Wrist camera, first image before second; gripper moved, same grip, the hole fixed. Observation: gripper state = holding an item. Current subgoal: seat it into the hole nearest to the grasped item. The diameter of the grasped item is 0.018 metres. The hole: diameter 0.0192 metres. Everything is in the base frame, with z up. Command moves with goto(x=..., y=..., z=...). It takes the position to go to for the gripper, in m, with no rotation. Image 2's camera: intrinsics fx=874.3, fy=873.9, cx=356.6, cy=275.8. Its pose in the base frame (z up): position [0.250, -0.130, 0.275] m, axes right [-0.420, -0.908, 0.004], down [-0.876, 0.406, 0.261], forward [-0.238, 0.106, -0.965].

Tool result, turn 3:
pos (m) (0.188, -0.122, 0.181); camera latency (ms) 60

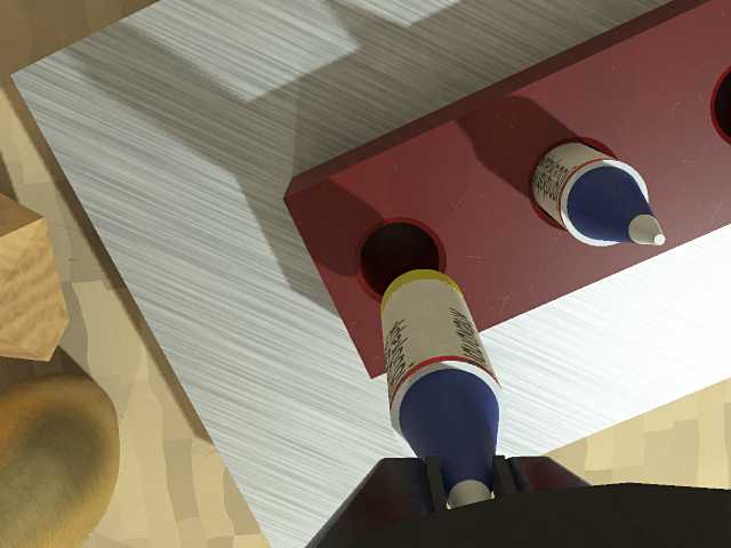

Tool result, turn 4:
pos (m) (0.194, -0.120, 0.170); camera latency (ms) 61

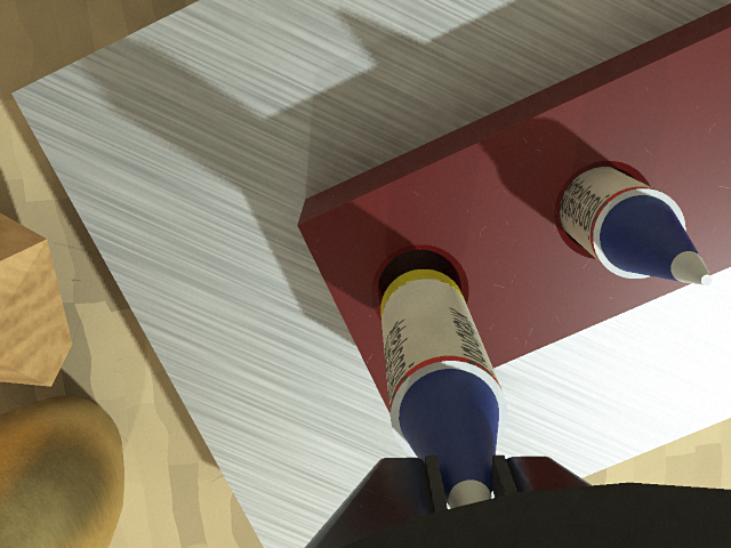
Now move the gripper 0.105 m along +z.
goto(x=0.194, y=-0.120, z=0.275)
